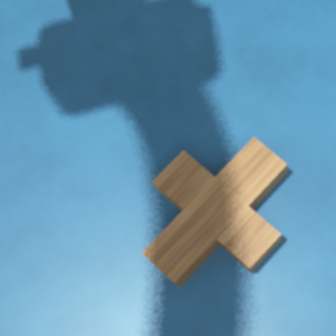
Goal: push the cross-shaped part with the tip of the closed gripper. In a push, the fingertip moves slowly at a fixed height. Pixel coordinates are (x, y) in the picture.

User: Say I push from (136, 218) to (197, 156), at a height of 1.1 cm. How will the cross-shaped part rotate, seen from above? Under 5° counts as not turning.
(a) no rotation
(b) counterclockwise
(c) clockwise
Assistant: c
